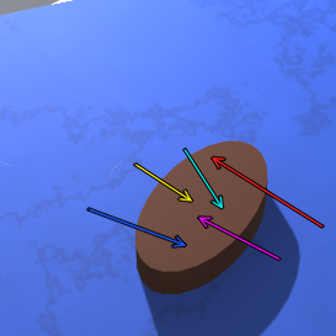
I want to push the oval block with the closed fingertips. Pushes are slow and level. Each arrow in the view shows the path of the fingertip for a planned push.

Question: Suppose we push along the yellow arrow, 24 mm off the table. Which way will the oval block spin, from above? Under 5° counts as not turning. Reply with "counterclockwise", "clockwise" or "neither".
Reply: neither
